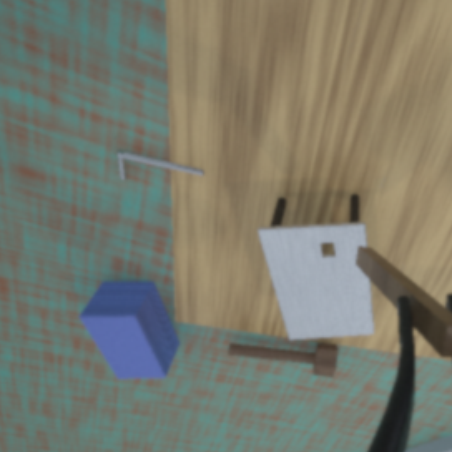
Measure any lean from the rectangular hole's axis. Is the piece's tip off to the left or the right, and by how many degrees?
The left, 13°
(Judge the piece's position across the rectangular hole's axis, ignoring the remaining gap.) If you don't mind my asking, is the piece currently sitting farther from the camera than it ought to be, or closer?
closer
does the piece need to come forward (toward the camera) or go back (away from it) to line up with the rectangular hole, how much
back, 16.7 mm
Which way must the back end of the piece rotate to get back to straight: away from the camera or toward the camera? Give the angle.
Away from the camera, 26°
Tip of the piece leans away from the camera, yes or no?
Yes
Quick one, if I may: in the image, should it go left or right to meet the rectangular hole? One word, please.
left
